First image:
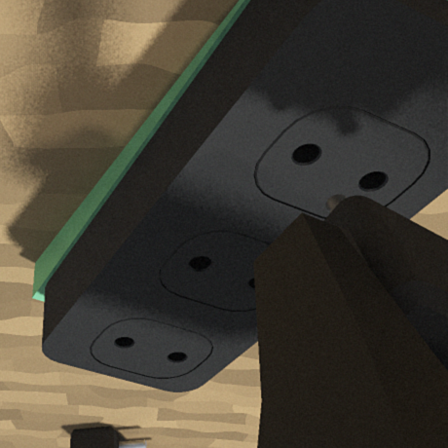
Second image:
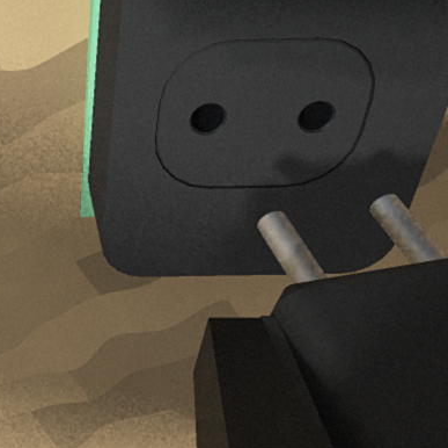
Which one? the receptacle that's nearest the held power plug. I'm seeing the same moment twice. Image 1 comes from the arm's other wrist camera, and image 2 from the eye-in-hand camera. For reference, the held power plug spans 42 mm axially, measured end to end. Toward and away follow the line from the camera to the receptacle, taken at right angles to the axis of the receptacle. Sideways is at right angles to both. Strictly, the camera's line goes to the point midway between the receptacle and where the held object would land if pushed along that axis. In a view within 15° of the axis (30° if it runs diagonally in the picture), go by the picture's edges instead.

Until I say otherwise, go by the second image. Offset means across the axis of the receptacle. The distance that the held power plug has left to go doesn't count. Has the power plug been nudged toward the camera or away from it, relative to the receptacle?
Away from it
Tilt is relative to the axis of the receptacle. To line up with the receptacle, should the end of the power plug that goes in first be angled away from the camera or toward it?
away
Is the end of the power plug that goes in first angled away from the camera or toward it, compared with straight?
toward
